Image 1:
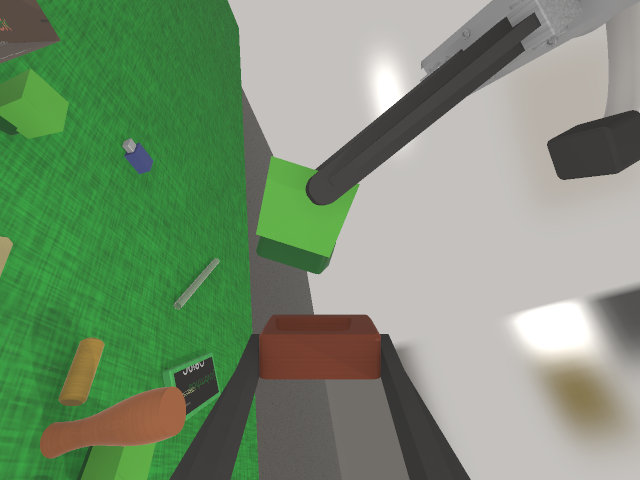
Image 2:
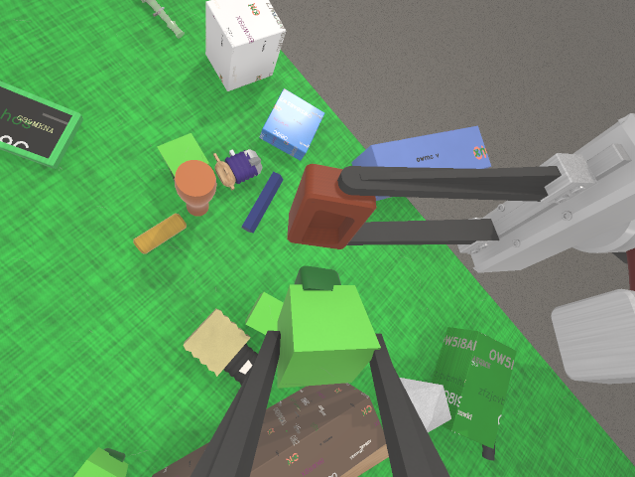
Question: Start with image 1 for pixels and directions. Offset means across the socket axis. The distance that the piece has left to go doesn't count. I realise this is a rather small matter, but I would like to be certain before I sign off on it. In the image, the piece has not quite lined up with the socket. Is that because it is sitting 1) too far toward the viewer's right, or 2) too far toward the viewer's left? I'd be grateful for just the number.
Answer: 2

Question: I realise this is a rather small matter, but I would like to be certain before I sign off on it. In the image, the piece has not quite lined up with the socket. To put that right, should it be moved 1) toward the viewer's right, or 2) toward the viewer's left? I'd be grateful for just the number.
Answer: 1

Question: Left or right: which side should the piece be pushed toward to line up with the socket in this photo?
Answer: right

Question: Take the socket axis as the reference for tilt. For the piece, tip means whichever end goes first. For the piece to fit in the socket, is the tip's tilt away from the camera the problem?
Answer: Yes

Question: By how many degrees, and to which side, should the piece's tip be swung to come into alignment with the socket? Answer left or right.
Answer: 17 degrees, right

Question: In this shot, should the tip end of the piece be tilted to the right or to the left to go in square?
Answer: It should be tilted to the right.

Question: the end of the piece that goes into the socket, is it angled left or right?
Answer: left

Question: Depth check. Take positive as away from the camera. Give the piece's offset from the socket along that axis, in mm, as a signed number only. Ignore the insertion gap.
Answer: +4.7

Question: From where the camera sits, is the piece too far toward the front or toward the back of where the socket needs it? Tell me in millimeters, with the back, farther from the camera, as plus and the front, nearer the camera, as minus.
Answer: +4.7 mm

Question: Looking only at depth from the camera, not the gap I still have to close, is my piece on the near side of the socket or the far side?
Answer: It's on the far side.
